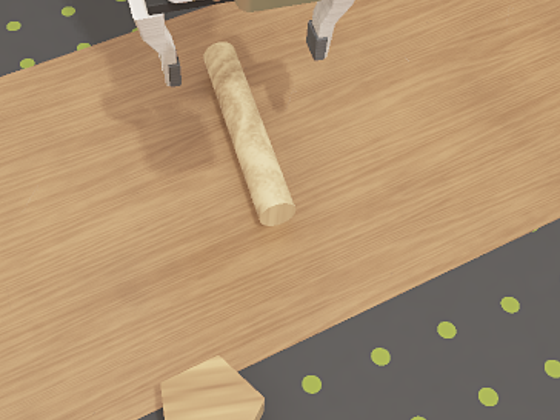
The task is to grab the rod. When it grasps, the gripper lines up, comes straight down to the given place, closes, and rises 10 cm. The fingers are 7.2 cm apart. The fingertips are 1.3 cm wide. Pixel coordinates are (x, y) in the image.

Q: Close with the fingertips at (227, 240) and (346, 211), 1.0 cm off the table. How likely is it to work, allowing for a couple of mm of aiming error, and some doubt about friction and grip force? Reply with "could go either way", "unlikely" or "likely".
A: could go either way
